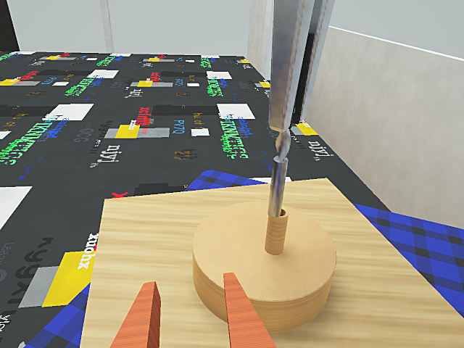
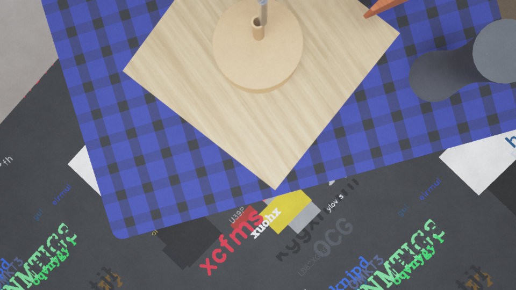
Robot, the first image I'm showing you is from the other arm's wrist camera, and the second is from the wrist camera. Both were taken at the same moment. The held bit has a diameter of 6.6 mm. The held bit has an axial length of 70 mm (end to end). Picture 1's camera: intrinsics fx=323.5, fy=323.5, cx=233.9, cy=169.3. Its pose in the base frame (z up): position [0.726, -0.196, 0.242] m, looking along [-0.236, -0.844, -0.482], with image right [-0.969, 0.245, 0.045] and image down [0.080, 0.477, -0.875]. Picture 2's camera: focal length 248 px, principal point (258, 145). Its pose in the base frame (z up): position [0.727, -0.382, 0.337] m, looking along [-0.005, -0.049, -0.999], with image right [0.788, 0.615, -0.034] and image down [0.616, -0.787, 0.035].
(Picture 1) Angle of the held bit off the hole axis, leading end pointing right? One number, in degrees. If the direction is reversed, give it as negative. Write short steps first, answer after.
Leading end at (273, 214)
30 mm back along its center line: (280, 160)
If it were straight, that would be at (280, 160)
The difference has a component of 0.1 px left
At about 2.25 px/mm, that's 0.1 / 2.25 = 0.0 mm
Its top leans asin(0.0 / 30) = 0° that way
So: 0
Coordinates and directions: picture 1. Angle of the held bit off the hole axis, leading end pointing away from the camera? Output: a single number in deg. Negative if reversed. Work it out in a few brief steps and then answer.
If it were straight, the held bit would be seen about 54° from end-on
It's seen about 53° from end-on
Its top leans 54 - 53 = 1° towards the camera, so its leading end points away from the camera
So: 1
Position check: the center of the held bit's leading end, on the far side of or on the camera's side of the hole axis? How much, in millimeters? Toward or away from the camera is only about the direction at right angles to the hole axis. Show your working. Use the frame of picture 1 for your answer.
Picture 1: leading end at (273, 214), hole at (278, 211)
Picture 2: leading end at (262, 22), hole at (257, 21)
Let g be the gap along the axis, d the offset away from picture 1's camera, and s the offset to the right in picture 1
s ≈ -2.2 mm
In picture 1 it looks -1.7 mm out along the axis: 0.82 g + 0.58 d = -1.7
In picture 2 it looks 3.8 mm across the axis (right is positive): -0.92 d - 0.38 s = 3.8
Solving: g = 0.2 mm, d = -3.2 mm
So: camera's side, 3.2 mm
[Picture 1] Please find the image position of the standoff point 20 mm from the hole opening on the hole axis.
(283, 177)
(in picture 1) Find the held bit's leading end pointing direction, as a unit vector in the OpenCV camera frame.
[-0.04, 0.87, 0.49]
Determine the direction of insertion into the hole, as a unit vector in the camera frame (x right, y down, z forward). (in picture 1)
[-0.04, 0.88, 0.48]
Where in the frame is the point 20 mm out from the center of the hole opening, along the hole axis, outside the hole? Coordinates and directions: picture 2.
(256, 8)
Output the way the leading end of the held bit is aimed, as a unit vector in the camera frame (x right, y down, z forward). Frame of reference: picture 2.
[0.02, -0.03, 1.00]
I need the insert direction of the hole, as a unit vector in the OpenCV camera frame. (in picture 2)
[0.03, -0.04, 1.00]
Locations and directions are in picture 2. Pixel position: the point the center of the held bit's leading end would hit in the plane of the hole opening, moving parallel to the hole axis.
(262, 22)
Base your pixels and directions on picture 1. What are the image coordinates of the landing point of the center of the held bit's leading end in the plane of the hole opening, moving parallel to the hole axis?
(273, 214)
